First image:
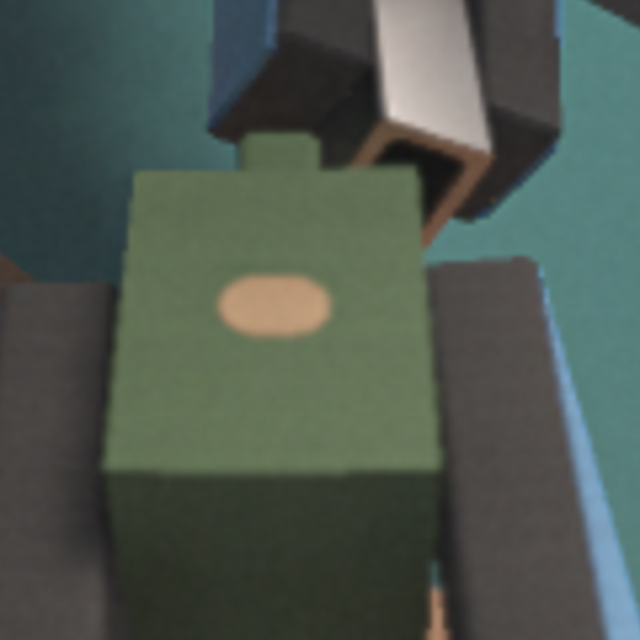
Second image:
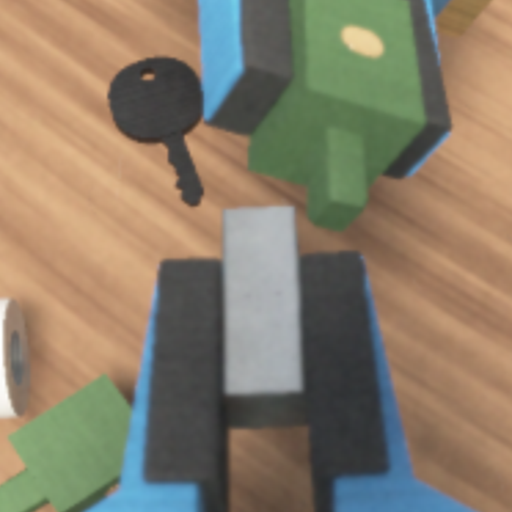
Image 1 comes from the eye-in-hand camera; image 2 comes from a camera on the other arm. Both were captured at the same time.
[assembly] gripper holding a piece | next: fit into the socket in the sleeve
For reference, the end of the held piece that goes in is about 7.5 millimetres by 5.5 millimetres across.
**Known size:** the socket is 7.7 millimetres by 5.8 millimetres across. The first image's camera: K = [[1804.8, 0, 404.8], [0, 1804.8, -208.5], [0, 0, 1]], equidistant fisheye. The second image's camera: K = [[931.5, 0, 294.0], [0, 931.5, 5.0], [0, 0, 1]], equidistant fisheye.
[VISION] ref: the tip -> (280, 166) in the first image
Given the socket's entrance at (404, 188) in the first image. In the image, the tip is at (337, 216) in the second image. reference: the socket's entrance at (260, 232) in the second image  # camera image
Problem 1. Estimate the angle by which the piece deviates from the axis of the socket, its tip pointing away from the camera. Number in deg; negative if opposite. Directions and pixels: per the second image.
0
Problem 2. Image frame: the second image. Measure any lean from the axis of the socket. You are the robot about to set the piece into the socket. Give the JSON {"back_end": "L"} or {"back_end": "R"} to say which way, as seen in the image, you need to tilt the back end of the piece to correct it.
{"back_end": "L"}
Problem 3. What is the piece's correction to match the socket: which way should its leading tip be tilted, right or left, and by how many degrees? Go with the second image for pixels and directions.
Right, 2 degrees
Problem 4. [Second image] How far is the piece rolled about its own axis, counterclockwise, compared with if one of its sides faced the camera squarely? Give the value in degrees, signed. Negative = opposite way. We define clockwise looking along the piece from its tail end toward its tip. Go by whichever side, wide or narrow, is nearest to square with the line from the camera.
+29
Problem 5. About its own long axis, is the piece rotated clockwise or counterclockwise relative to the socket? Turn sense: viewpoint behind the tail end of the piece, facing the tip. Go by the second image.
counterclockwise
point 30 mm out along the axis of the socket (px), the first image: (445, 526)
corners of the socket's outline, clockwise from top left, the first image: (393, 138), (466, 163), (414, 235), (343, 212)
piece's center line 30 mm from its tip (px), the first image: (277, 512)
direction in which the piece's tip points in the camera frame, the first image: [-0.05, -0.49, 0.87]
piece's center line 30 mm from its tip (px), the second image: (329, 46)
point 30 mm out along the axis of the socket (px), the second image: (255, 57)
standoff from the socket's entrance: 1.9 mm
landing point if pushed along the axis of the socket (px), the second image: (338, 229)
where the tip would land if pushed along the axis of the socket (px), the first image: (279, 148)
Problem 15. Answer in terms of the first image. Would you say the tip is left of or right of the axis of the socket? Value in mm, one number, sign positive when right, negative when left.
-8.5
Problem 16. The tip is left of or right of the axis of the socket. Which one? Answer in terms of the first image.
left
